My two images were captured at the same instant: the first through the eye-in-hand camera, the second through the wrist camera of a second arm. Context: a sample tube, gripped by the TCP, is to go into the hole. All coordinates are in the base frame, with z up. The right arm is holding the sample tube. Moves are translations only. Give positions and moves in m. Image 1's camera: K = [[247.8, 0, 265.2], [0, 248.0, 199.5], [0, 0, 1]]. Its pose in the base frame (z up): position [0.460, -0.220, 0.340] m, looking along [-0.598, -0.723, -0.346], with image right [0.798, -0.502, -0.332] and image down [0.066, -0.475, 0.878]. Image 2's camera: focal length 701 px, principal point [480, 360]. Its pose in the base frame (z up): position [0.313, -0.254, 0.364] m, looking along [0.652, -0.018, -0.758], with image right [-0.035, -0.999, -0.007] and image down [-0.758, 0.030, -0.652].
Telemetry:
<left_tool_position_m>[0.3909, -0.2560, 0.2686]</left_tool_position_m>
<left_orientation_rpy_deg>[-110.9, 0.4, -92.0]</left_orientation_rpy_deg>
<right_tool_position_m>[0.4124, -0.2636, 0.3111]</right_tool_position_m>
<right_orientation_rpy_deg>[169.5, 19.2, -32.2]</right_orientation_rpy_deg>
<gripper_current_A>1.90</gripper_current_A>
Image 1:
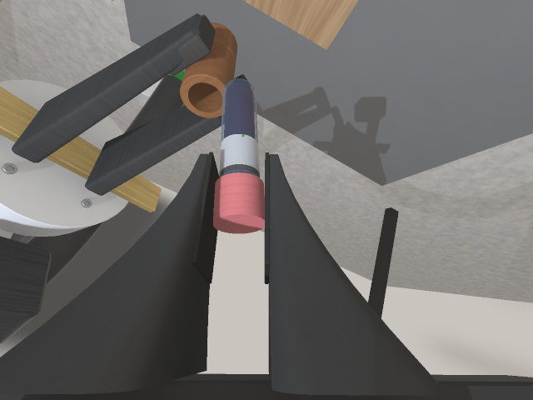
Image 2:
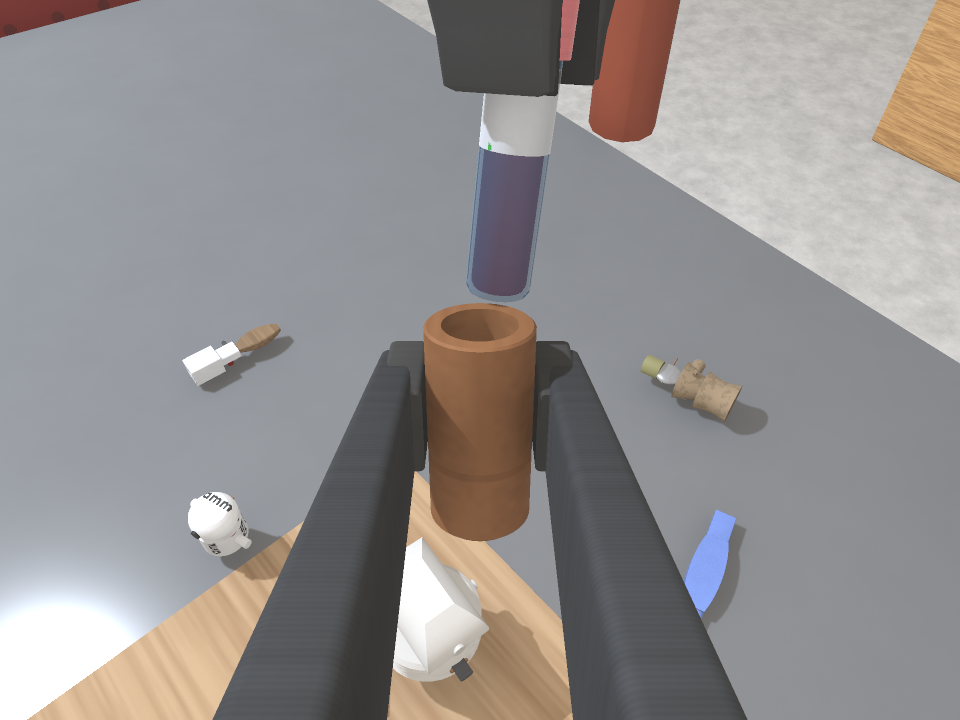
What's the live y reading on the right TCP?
-0.2636 m

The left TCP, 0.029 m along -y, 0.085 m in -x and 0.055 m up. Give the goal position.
[0.3059, -0.2850, 0.3236]
